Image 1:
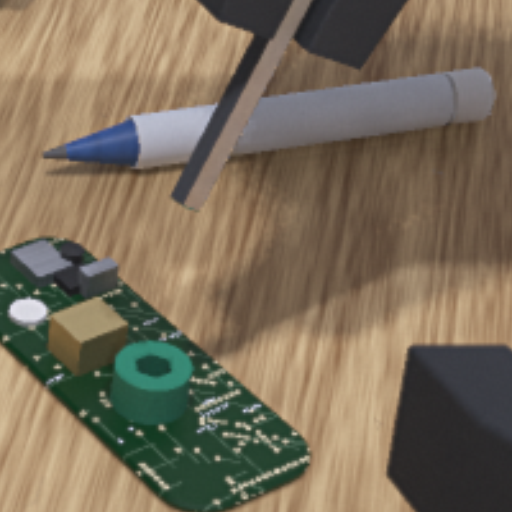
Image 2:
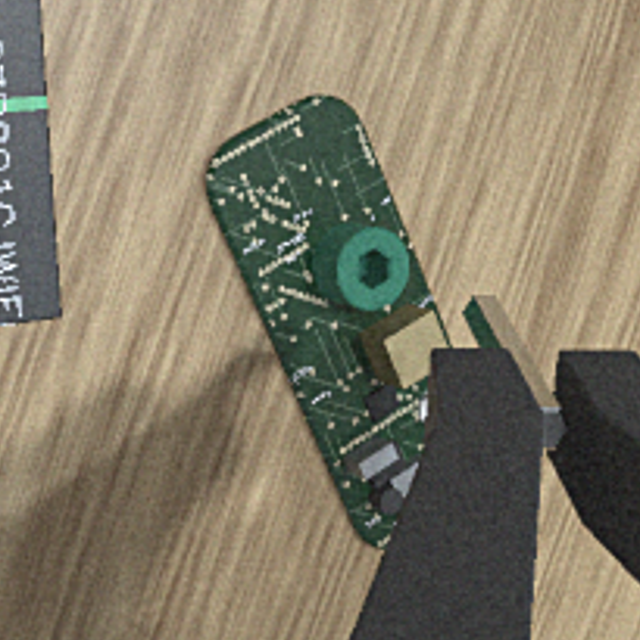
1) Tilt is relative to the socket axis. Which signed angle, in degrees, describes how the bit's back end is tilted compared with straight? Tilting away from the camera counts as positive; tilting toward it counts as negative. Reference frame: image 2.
-20.2°

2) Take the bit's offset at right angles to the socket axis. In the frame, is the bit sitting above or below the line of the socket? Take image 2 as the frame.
Below

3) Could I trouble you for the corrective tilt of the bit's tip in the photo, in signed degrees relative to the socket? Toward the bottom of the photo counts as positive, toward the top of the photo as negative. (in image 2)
+16.5°

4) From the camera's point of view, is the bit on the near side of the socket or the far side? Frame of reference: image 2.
The near side.

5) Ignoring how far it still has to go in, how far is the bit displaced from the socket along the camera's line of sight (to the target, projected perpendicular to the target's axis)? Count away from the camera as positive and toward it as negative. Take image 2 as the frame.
-1.4 mm

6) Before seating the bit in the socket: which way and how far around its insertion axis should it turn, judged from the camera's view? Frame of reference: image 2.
counterclockwise 23.8°

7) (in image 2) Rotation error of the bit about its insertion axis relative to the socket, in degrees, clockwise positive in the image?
+23.8

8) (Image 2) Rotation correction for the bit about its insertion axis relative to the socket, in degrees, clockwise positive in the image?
-23.8
